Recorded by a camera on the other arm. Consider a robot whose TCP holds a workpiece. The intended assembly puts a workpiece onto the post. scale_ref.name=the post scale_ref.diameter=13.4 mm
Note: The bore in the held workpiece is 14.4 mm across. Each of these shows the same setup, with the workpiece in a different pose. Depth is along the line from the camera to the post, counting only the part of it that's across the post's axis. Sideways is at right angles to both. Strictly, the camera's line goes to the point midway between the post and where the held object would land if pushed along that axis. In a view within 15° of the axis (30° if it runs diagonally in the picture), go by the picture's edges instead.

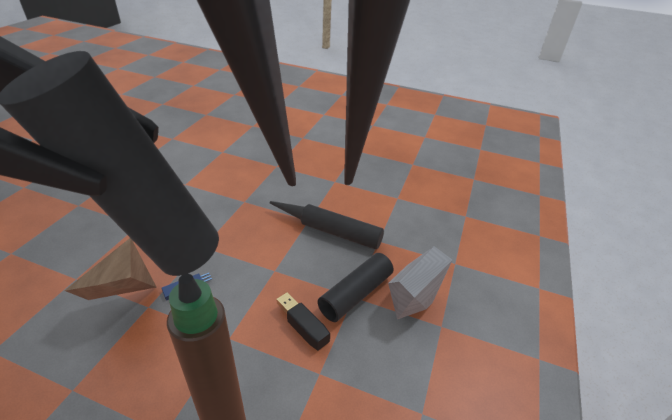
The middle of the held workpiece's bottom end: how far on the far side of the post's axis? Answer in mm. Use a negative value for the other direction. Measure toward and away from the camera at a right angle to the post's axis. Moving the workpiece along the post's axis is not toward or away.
-2
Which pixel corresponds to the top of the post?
(185, 278)
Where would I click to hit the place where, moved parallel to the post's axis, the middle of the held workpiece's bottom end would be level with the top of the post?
(197, 279)
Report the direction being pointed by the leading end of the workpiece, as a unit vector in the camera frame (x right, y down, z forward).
[0.25, 0.66, 0.70]
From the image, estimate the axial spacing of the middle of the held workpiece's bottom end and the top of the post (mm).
13 mm

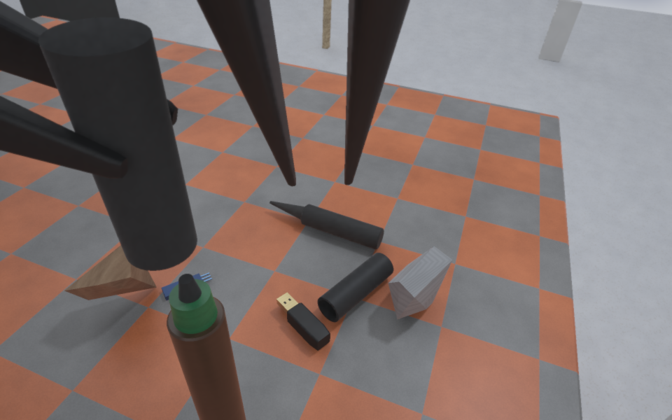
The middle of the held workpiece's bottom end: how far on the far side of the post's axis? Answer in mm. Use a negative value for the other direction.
-3
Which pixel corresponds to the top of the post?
(185, 278)
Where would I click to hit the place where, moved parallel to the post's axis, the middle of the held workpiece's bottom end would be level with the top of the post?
(175, 289)
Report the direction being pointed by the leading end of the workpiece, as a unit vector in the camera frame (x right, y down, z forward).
[-0.07, 0.73, 0.68]
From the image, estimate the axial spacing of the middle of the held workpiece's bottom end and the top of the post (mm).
18 mm

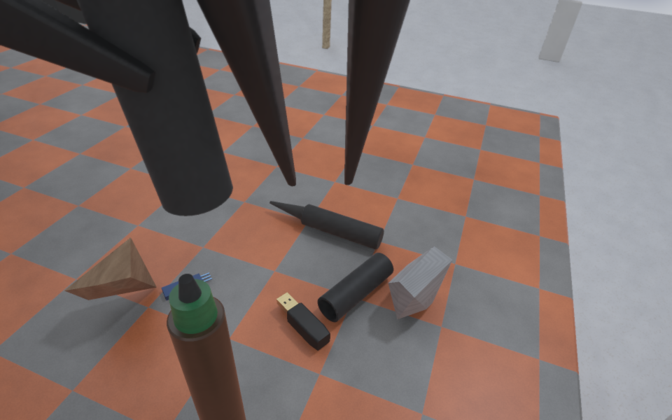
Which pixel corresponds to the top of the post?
(185, 278)
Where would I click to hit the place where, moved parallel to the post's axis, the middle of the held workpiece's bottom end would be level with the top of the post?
(214, 275)
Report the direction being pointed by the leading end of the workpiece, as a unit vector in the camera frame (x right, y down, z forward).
[0.07, 0.78, 0.62]
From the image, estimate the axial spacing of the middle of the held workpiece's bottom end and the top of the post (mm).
30 mm

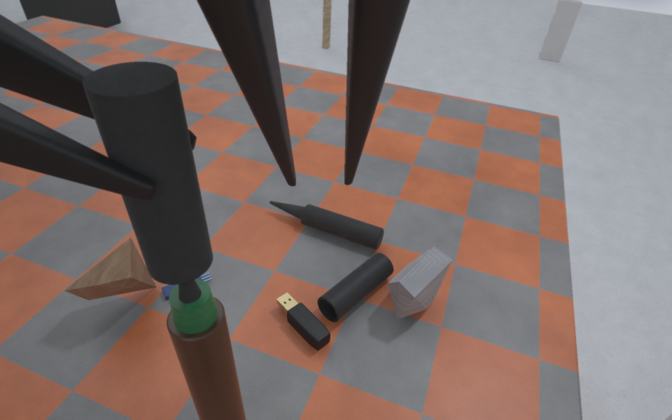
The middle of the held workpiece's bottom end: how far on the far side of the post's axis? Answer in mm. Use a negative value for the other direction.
0
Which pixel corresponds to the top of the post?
(185, 278)
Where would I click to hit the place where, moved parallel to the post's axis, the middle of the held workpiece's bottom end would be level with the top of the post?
(185, 278)
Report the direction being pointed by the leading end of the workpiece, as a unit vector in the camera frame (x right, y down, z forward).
[-0.05, 0.77, 0.64]
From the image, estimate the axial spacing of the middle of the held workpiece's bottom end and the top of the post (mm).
7 mm

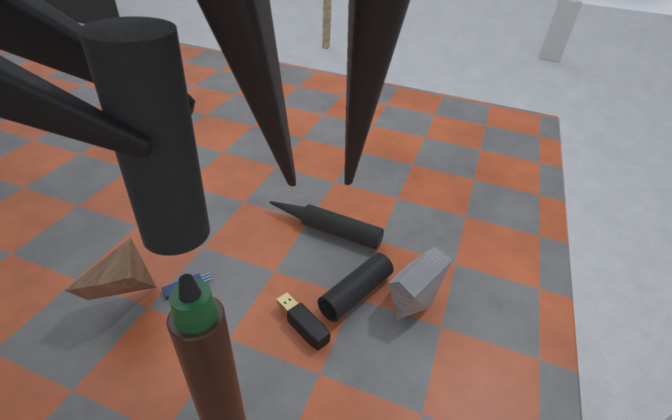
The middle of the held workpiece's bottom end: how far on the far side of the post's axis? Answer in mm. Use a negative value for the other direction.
2
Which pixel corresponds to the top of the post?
(185, 278)
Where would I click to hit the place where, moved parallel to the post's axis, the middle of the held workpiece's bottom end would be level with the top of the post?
(187, 272)
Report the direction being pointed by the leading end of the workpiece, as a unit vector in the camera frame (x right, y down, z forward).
[-0.06, 0.78, 0.62]
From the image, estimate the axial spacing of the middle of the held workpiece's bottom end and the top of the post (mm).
16 mm

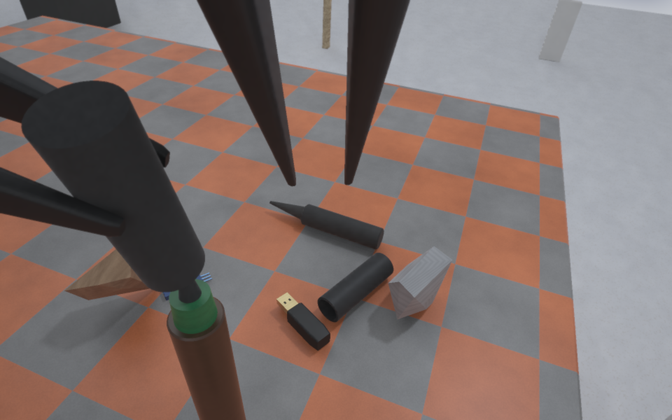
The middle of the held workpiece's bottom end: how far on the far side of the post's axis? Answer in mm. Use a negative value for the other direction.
-1
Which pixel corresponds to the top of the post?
(185, 278)
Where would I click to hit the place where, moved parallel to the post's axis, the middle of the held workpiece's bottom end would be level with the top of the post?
(179, 284)
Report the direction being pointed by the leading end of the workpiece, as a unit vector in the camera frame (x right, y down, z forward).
[0.00, 0.59, 0.80]
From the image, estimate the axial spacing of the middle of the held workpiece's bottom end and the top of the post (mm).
9 mm

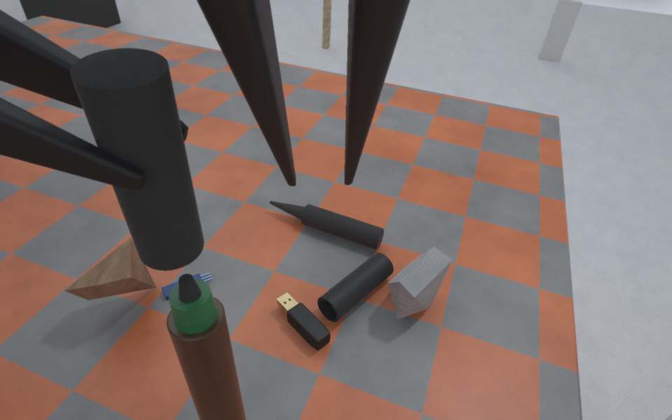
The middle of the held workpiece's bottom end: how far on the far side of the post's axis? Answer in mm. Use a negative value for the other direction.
4
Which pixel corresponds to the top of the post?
(185, 278)
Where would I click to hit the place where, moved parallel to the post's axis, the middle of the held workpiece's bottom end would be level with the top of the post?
(178, 270)
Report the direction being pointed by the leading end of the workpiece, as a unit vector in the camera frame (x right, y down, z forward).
[-0.08, 0.72, 0.69]
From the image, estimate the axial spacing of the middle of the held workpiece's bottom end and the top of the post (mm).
10 mm

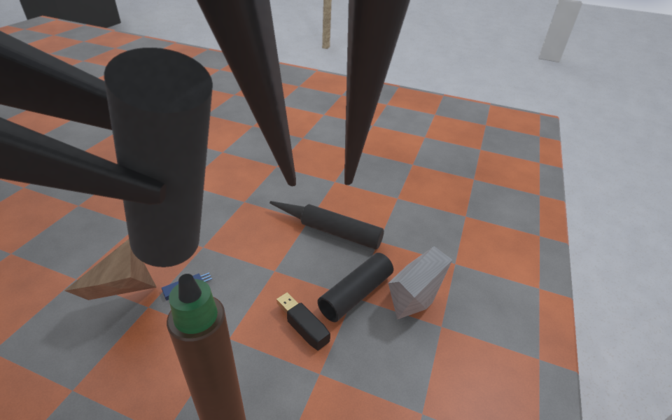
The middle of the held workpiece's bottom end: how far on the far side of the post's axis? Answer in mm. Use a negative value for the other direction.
2
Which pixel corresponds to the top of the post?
(185, 278)
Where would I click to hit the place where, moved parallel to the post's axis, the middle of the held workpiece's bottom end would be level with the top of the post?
(176, 275)
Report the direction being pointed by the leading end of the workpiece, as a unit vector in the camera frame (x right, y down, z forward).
[-0.29, 0.58, 0.76]
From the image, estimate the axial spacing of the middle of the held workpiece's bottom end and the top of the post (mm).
15 mm
